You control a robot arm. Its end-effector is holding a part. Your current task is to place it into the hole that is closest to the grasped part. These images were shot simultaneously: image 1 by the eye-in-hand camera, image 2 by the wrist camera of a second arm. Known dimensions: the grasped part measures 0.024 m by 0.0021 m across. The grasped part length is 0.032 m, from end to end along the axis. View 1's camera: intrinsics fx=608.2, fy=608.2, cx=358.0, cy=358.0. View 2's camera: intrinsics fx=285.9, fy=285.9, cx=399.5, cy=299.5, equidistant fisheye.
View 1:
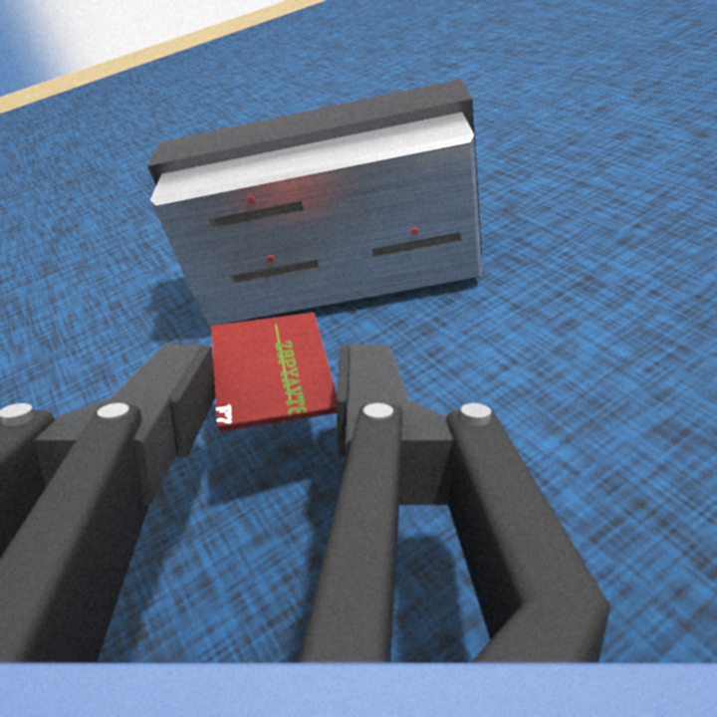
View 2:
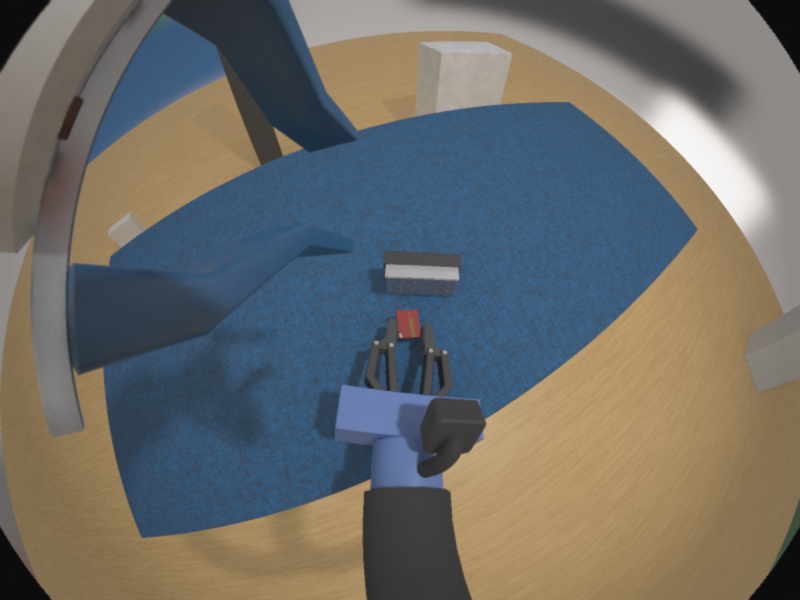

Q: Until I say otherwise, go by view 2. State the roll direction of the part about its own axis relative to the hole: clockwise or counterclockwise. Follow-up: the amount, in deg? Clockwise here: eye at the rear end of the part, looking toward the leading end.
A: Clockwise, 11°
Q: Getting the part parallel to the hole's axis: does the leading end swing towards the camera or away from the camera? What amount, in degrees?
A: Away, 2°
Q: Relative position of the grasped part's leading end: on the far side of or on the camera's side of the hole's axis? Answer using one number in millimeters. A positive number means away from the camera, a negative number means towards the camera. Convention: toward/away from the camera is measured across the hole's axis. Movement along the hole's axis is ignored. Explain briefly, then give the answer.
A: View 2: leading end at (406, 310), hole at (407, 289)
View 1: leading end at (263, 322), hole at (274, 271)
Let g be the gap along the axis, d the offset away from view 2's camera, and s the offset to the right in view 2
s ≈ 0.3 mm
In view 2 it looks 23.8 mm out along the axis: 0.89 g + 0.45 d = 23.8
In view 1 it looks 12.0 mm out along the axis: 0.54 g + 0.78 d - 0.3 s = 12.0
Solving: g = 29.1 mm, d = -4.6 mm
Answer: -4.6
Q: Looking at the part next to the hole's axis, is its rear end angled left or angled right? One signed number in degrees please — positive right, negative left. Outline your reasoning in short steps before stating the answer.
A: Leading end at (406, 310)
30 mm back along its center line: (410, 335)
If it were straight, that would be at (405, 335)
The difference has a component of 4.4 px right
At about 0.92 px/mm, that's 4.4 / 0.92 = 4.8 mm
Its rear end leans asin(4.8 / 30) = 9° that way, so its leading end points left
Answer: 9
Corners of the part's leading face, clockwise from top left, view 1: (211, 325), (313, 312), (314, 319), (212, 332)
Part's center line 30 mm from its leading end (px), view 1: (279, 412)
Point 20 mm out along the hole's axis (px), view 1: (270, 315)
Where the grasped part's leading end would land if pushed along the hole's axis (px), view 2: (407, 287)
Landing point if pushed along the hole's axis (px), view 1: (270, 256)
